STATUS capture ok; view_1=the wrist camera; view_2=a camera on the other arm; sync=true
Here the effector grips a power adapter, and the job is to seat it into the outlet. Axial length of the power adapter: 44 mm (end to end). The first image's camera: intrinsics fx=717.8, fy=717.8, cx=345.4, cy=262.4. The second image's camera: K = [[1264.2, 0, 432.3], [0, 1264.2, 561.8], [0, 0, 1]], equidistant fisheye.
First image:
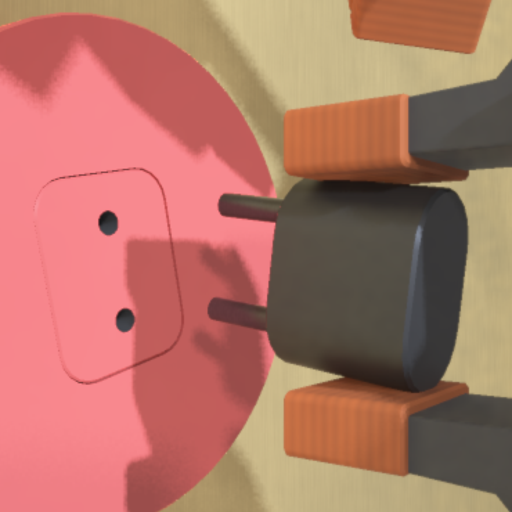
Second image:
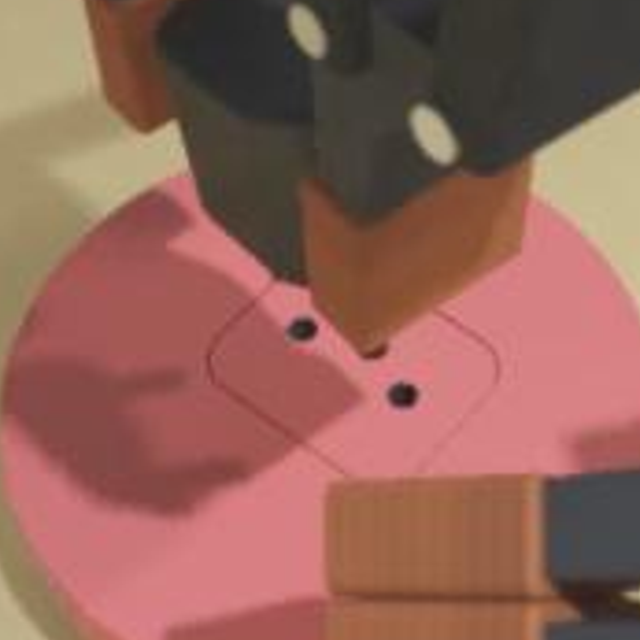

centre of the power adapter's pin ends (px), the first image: (218, 256)
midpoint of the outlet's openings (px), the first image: (116, 272)
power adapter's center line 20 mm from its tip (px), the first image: (308, 271)
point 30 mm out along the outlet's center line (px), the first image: (236, 273)
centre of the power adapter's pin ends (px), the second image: (327, 310)
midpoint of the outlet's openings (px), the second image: (351, 361)
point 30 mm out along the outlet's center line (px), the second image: (346, 230)
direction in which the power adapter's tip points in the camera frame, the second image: [0.07, 0.50, 0.86]
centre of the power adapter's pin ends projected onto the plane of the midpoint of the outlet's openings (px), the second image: (333, 395)
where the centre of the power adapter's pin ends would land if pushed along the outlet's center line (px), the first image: (140, 257)

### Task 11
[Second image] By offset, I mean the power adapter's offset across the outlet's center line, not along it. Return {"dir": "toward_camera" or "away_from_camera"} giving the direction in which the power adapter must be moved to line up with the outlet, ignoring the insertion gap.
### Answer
{"dir": "away_from_camera"}

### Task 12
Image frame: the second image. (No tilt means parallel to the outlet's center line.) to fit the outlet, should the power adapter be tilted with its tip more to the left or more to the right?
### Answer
left

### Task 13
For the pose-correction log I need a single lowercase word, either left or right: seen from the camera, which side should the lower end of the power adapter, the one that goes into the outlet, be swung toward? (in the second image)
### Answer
left

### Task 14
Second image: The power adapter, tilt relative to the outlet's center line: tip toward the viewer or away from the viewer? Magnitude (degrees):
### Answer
toward, 5°

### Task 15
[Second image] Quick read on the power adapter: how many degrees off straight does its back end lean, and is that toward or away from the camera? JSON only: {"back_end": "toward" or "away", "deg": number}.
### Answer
{"back_end": "away", "deg": 5}

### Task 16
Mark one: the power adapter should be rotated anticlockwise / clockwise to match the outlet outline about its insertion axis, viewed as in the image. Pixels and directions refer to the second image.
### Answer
anticlockwise

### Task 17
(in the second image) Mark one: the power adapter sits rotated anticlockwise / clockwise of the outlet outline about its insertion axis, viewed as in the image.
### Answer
clockwise

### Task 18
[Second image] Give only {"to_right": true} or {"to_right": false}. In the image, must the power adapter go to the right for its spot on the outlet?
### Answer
{"to_right": true}

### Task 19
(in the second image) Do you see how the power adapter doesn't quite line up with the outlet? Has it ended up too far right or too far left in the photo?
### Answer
It's ended up too far left.
